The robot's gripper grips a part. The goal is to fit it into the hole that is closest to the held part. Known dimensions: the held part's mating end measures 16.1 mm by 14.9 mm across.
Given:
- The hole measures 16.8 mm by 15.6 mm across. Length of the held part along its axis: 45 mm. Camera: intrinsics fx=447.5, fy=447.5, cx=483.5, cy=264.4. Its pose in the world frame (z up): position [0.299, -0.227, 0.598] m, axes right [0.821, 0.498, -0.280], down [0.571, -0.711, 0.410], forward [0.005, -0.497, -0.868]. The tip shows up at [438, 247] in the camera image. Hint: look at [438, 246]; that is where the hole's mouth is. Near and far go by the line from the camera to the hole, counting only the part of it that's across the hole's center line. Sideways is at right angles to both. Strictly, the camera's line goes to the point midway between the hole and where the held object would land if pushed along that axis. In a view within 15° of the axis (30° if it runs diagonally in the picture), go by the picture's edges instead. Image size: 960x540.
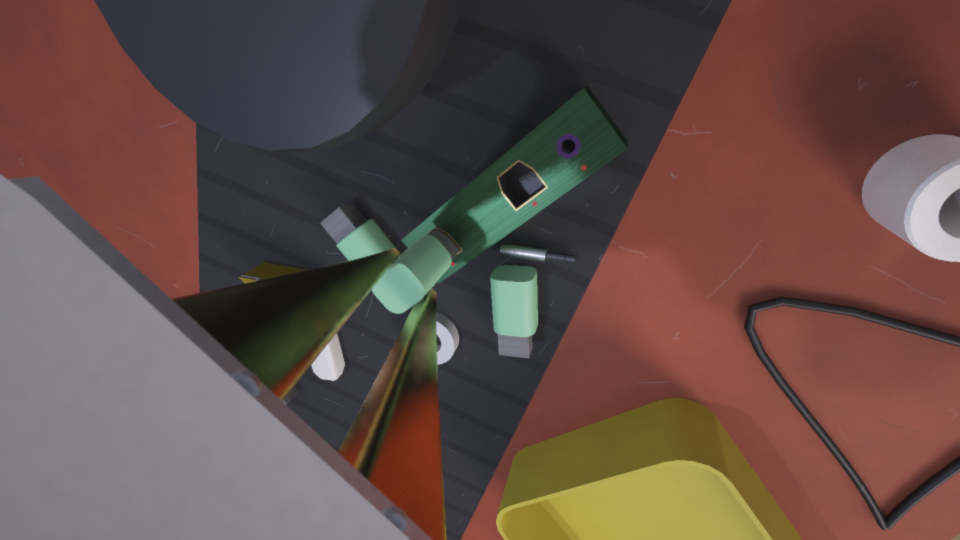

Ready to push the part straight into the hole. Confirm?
Yes. It's lined up and straight, so guide it straight in.
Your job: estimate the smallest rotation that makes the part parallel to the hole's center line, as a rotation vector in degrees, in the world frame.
[0, 0, 0]
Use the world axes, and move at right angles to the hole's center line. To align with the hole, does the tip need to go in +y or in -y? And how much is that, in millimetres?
0 mm
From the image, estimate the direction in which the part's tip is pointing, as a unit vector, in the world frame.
[0.00, 0.00, -1.00]
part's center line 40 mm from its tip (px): [402, 284]
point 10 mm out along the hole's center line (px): [430, 254]
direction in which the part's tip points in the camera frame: [0.28, -0.41, 0.87]
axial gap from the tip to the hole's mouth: 0 mm
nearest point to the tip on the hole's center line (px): [438, 246]
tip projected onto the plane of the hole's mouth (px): [438, 246]
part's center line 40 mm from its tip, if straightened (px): [402, 284]
